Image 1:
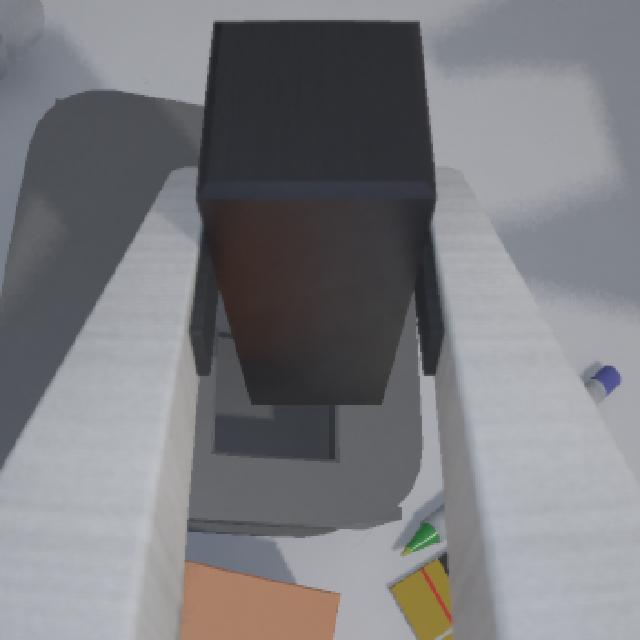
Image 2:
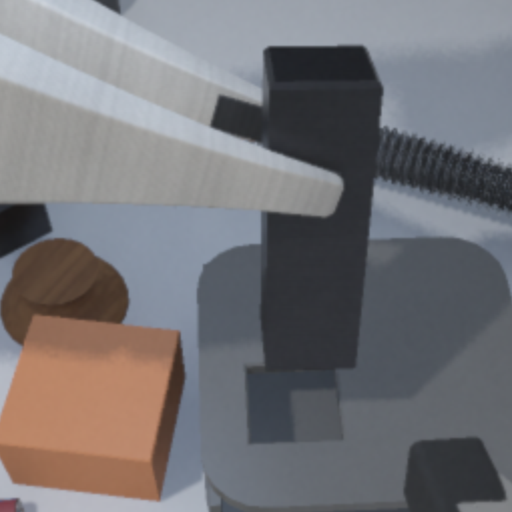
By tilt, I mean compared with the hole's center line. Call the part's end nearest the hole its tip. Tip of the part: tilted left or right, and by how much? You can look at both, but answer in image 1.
Right by 18°

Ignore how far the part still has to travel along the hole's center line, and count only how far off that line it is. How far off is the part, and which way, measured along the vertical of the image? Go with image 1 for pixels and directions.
2.2 mm toward the top

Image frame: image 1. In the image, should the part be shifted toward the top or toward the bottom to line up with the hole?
Toward the bottom
